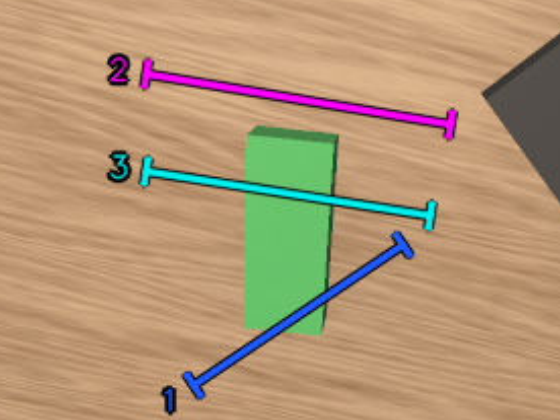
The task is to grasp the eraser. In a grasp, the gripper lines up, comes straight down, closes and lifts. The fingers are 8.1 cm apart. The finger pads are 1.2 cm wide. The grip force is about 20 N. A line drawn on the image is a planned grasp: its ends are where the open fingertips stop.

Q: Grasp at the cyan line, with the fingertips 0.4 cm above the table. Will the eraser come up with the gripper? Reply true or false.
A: true
